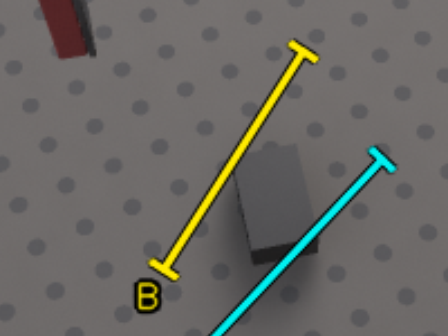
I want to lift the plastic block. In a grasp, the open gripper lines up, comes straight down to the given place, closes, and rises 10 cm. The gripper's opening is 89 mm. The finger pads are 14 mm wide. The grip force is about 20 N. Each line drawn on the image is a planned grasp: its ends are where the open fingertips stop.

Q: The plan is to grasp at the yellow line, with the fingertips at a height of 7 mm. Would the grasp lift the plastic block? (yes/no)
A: no
